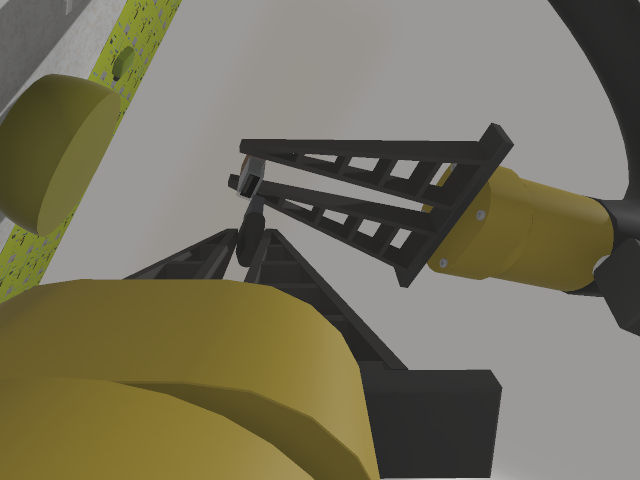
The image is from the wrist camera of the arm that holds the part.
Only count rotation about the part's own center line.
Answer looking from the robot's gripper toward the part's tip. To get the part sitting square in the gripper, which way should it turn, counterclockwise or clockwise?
counterclockwise
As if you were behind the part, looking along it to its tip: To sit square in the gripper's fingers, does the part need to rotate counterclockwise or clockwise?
counterclockwise
